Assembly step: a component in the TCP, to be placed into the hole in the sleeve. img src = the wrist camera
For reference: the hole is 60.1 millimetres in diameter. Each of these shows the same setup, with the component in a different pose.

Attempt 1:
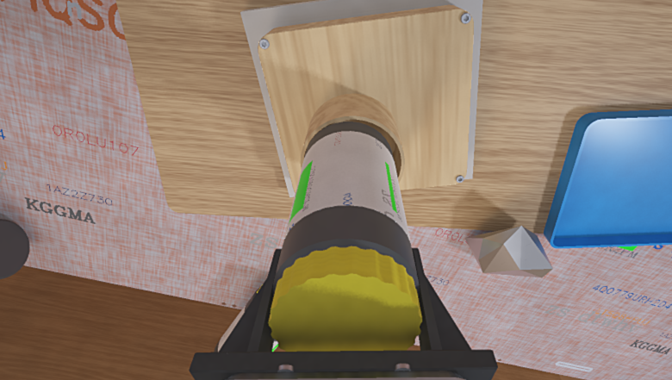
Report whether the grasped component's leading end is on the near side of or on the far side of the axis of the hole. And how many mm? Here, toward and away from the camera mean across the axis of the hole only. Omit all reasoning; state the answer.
Near side, 2.9 mm
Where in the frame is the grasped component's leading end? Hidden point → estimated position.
(349, 161)

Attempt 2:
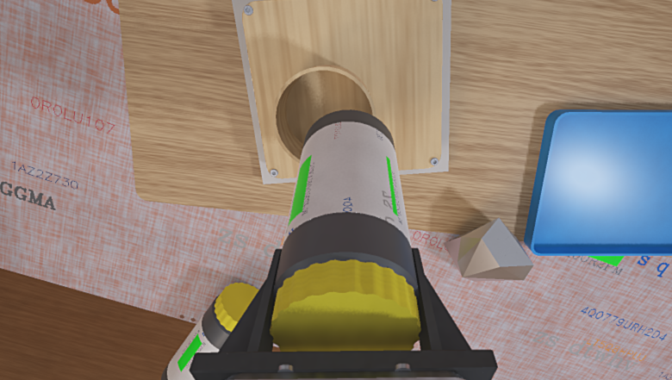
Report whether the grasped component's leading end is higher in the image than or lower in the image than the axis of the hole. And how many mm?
Lower, 14.3 mm
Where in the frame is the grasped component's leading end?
(349, 149)

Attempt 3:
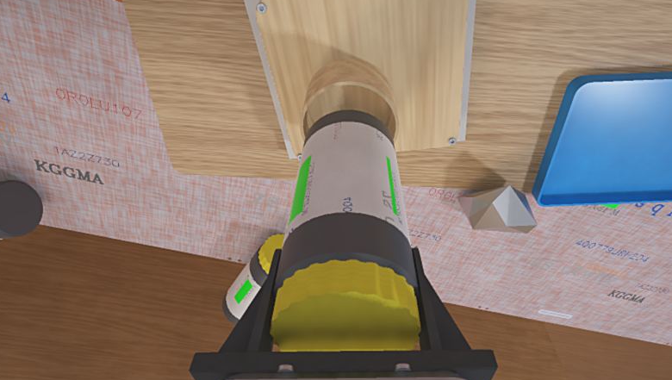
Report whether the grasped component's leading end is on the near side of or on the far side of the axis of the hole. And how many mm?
0.0 mm
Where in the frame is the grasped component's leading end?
(349, 149)

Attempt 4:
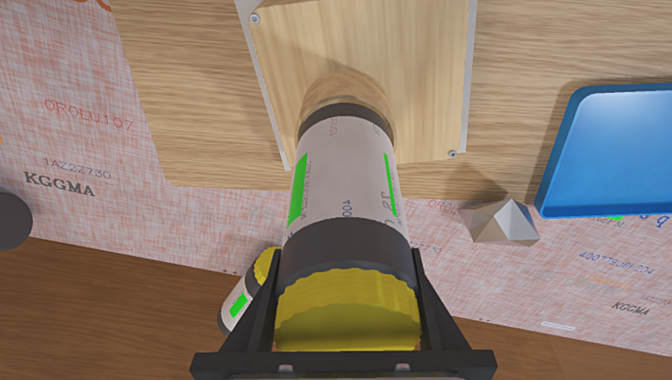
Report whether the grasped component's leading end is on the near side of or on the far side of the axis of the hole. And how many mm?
Near side, 8.2 mm
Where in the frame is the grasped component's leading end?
(344, 141)
